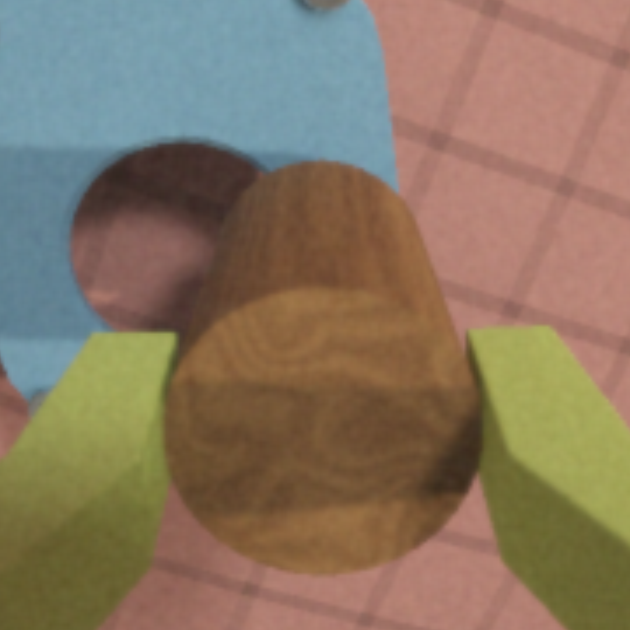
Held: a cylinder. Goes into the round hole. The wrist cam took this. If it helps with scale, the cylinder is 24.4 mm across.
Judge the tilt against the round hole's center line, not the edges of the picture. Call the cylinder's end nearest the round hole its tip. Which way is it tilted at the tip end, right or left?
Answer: right

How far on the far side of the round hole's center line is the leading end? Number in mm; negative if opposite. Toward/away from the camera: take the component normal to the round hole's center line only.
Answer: -3

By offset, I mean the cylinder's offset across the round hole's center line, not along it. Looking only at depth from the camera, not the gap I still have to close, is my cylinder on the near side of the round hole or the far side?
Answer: It's on the near side.

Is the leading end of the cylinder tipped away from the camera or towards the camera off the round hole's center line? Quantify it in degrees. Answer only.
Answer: 4° away

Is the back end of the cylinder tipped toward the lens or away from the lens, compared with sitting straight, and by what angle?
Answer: Toward the lens, 4°

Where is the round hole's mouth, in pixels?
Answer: (183, 259)

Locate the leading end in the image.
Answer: (320, 262)

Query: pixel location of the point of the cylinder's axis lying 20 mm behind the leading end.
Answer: (321, 318)

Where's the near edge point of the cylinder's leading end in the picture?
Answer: (328, 160)

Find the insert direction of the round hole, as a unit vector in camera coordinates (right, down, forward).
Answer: [-0.08, -0.22, 0.97]

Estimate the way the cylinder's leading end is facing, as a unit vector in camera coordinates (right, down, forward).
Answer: [-0.05, -0.15, 0.99]

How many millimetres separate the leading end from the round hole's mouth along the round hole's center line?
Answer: 5 mm

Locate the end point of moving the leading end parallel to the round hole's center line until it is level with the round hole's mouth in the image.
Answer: (318, 248)

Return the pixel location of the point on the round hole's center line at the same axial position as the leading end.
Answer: (179, 273)
